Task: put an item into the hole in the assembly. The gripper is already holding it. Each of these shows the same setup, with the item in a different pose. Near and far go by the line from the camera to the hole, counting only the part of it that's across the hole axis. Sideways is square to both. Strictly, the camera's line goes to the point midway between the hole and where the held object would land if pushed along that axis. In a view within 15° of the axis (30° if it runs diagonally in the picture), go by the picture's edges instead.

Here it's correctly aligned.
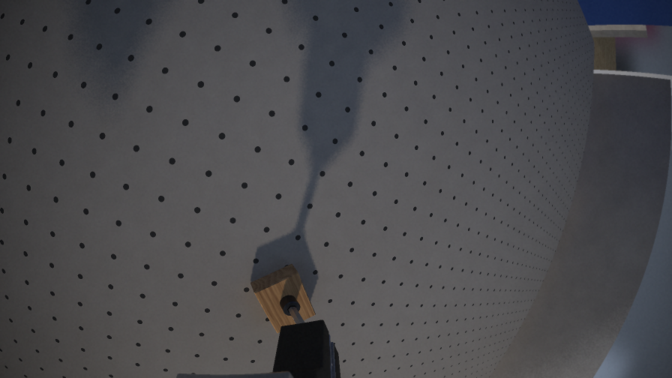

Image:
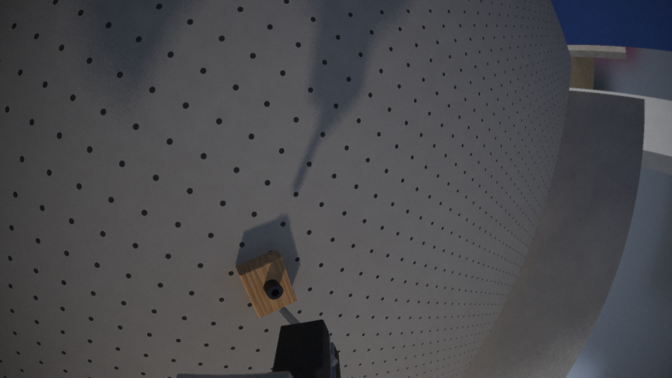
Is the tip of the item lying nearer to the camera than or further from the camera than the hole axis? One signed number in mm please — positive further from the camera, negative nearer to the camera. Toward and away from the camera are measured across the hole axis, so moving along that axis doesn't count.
3
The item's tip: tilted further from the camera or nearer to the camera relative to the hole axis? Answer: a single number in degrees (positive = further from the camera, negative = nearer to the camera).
-3
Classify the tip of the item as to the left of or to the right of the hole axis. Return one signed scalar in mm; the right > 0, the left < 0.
-2
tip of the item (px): (282, 310)
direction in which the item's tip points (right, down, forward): [-0.61, -0.21, 0.76]
